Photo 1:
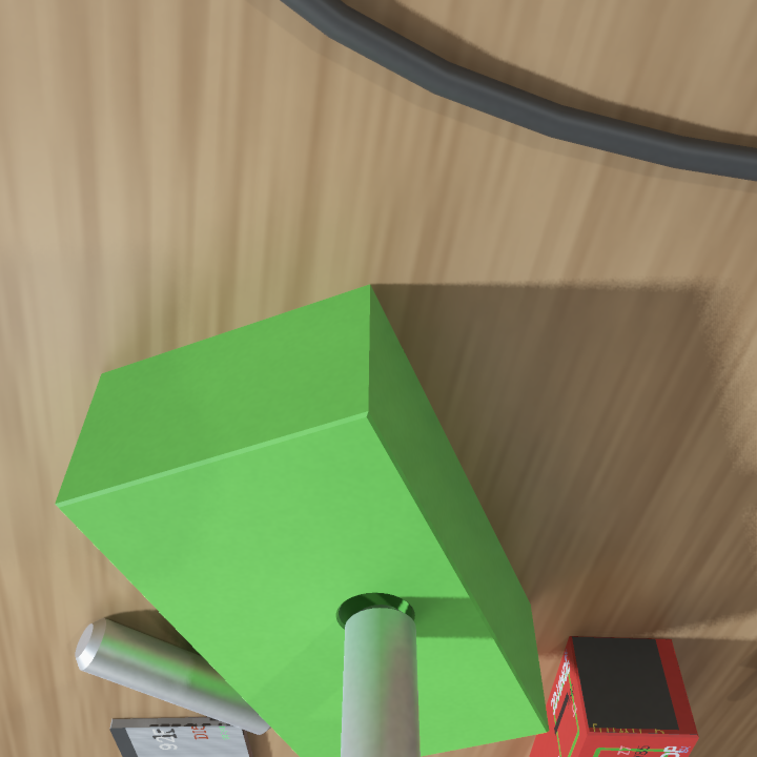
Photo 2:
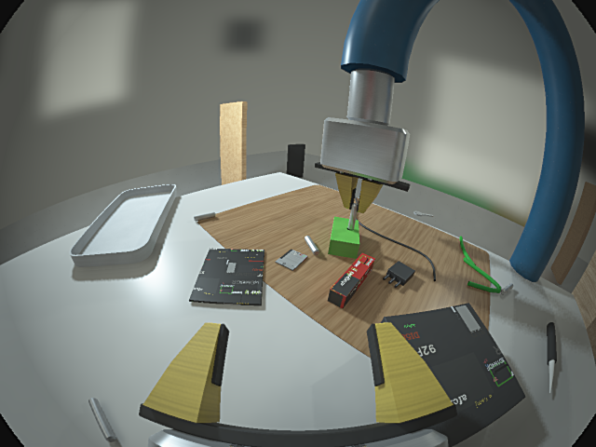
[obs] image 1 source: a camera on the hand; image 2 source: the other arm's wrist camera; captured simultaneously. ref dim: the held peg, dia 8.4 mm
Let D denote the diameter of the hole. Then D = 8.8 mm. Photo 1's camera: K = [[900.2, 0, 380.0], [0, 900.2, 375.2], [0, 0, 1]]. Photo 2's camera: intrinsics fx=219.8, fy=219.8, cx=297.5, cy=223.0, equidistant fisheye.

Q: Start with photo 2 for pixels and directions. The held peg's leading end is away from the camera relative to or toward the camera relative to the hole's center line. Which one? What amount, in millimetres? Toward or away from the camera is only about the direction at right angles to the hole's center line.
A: 0 mm

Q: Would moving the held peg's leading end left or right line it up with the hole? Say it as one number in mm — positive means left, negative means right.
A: 1

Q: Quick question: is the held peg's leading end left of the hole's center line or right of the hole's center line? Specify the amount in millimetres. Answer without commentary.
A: Right, 1 mm

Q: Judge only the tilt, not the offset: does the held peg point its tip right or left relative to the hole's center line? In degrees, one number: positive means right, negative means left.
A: 0
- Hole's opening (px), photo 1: (375, 616)
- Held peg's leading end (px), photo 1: (380, 618)
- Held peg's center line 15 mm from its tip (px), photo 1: (380, 739)
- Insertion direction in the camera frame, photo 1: [0.00, -0.66, 0.76]
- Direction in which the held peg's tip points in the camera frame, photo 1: [0.00, -0.66, 0.76]
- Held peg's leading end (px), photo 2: (350, 229)
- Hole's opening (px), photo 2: (350, 228)
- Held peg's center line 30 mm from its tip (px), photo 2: (354, 208)
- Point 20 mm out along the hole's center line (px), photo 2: (353, 215)
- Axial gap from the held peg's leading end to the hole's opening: 0 mm
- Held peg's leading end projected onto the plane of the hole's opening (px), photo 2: (350, 229)
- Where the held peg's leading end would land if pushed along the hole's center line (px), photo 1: (380, 617)
